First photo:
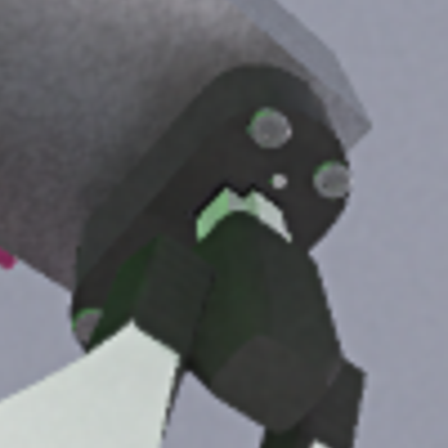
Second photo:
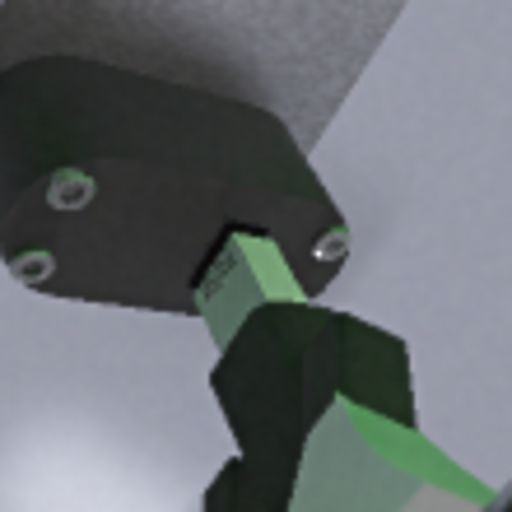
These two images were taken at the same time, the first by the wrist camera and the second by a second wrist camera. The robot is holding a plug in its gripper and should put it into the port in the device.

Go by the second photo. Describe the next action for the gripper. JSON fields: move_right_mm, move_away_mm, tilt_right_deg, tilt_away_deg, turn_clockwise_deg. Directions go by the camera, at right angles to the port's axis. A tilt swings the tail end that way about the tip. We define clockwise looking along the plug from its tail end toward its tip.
{"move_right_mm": 0.0, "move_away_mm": -0.1, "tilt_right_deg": 0, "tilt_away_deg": 1, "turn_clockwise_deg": 0}
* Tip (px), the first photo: (243, 226)
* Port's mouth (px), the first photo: (241, 221)
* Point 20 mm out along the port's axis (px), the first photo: (252, 279)
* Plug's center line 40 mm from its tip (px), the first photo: (265, 360)
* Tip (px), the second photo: (232, 268)
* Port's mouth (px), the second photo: (227, 257)
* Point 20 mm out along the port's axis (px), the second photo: (281, 363)
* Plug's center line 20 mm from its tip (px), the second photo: (286, 374)
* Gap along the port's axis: 2.0 mm
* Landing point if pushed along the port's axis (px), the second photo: (227, 258)
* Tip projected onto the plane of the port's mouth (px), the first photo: (242, 221)
